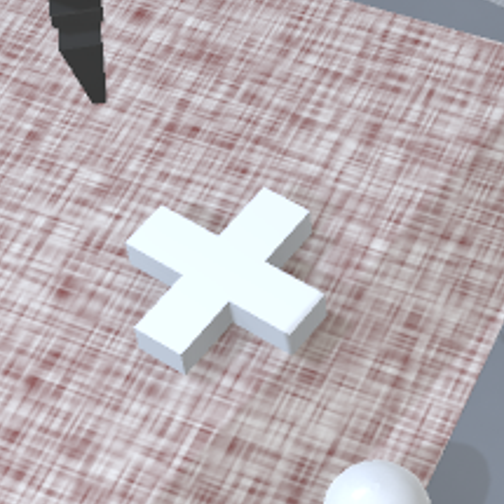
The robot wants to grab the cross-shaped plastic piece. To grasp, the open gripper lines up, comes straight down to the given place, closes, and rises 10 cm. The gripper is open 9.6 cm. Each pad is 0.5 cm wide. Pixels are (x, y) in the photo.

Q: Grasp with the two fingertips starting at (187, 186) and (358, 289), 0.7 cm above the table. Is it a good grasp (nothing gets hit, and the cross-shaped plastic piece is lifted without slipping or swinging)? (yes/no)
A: yes
